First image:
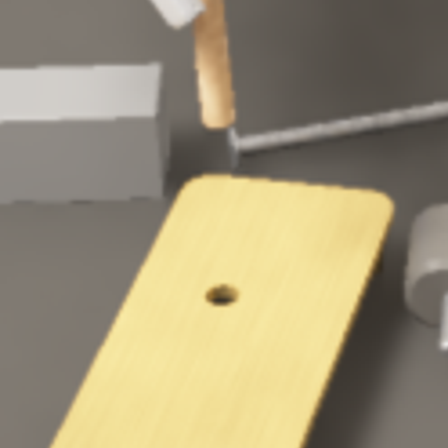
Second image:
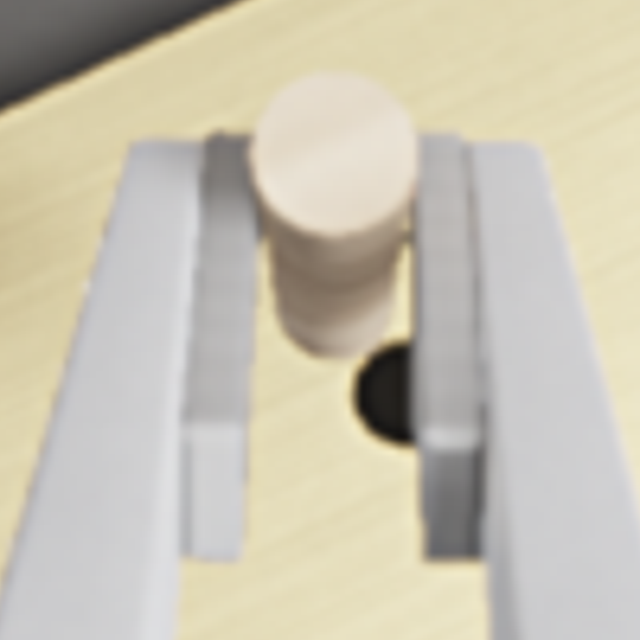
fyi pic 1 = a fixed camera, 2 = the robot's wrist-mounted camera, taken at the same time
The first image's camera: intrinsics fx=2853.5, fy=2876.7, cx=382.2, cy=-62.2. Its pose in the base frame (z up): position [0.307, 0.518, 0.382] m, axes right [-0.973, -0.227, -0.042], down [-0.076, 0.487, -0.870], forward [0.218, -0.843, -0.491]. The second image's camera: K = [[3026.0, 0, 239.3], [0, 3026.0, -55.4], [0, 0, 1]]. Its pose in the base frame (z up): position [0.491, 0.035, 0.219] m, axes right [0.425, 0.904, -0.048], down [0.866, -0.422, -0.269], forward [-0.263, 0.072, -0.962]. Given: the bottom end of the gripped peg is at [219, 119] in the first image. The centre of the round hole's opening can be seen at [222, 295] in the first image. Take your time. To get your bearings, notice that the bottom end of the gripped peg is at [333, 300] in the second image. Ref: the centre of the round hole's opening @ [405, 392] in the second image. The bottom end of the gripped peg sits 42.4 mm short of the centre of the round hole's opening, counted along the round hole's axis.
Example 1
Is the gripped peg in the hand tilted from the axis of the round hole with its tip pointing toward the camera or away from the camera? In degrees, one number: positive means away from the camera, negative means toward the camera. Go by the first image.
0

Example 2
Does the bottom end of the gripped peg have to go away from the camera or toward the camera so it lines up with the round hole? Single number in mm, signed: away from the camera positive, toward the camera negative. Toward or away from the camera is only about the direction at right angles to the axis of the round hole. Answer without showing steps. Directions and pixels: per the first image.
-3

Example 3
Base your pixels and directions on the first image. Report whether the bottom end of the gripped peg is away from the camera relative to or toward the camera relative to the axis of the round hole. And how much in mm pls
3 mm away

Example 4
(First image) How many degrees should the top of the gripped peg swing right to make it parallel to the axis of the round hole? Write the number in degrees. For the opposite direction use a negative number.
1
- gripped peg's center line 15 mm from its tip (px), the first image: [212, 57]
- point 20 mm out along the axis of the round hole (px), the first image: [215, 218]
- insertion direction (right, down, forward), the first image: [0.04, 0.87, 0.49]
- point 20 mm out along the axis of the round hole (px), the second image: [407, 350]
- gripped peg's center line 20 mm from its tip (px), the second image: [334, 237]
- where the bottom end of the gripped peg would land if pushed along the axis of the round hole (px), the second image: [345, 399]
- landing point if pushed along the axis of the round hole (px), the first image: [233, 285]
